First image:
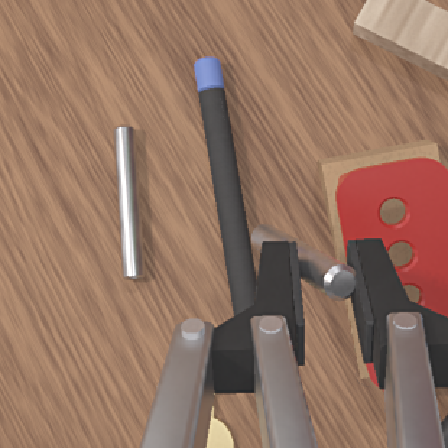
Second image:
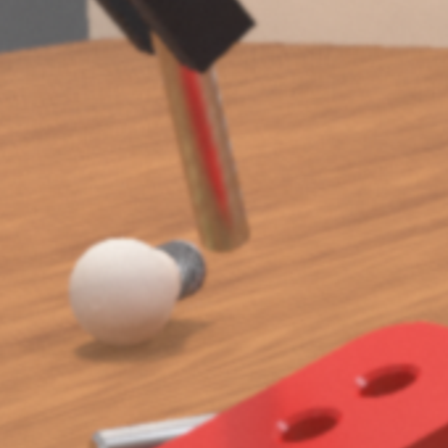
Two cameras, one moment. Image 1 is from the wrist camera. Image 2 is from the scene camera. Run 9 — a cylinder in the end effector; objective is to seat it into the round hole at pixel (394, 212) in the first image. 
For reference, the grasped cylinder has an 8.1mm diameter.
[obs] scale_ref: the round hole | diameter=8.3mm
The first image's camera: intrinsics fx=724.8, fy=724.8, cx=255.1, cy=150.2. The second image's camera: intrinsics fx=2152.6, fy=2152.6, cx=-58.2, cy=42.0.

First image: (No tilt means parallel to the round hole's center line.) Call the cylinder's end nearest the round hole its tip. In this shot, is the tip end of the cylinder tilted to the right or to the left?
It's tilted to the left.

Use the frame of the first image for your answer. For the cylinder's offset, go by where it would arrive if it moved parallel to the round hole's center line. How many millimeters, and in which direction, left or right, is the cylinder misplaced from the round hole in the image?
40.3 mm, left

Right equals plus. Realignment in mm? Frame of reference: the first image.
40.3 mm

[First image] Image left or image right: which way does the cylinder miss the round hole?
Image left

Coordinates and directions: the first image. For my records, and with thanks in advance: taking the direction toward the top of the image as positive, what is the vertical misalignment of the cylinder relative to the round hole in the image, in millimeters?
-4.6 mm

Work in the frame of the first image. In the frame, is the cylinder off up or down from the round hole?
down

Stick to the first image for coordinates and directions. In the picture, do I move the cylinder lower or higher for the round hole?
Move it higher in the picture.
